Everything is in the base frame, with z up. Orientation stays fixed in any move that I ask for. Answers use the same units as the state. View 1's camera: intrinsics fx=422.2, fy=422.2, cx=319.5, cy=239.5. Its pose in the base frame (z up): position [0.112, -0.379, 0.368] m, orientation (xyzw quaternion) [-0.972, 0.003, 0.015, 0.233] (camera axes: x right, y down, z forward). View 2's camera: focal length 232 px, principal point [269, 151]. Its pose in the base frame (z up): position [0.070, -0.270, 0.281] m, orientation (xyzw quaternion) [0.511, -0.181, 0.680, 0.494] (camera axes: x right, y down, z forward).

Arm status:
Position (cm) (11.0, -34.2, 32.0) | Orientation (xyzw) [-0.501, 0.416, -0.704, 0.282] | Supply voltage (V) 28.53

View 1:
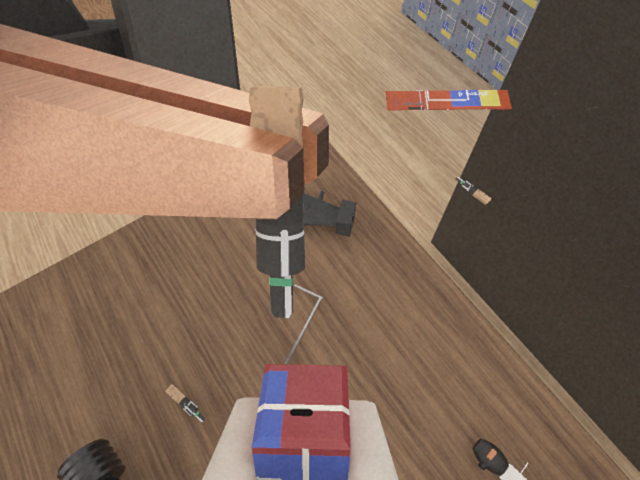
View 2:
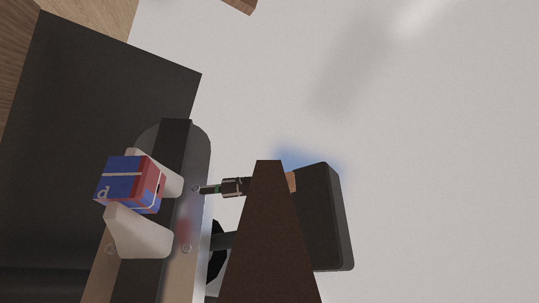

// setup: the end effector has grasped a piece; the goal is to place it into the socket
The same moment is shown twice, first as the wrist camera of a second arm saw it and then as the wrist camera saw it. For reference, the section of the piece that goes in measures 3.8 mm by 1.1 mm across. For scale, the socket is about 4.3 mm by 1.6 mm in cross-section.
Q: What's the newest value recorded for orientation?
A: [-0.501, 0.416, -0.704, 0.282]
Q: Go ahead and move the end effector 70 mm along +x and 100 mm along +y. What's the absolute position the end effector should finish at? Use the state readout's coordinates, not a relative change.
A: (18.0, -24.2, 32.0)
